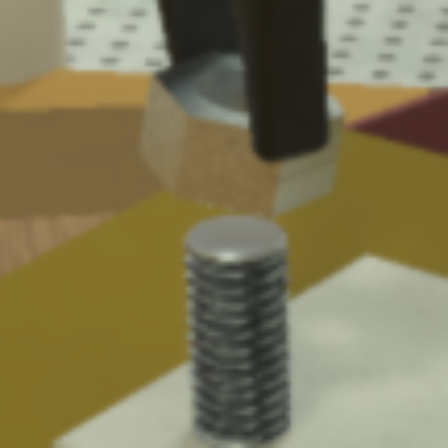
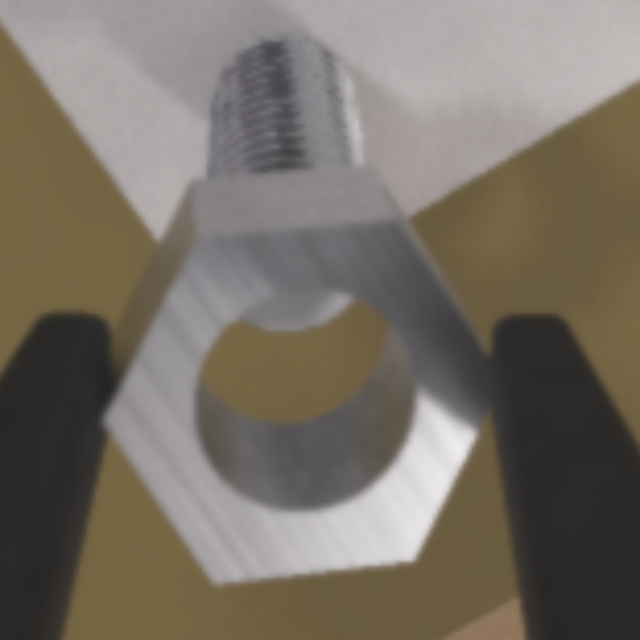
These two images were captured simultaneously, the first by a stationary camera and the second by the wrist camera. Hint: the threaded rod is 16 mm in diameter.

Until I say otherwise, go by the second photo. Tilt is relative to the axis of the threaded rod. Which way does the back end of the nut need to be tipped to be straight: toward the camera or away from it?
The back end needs to be tipped away from the camera.
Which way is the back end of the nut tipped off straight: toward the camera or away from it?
The back end is tipped toward the camera.
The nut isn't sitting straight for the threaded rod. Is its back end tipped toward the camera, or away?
Toward
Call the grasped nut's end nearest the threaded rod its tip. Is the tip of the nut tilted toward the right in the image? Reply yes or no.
no
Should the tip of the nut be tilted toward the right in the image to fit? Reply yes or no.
yes
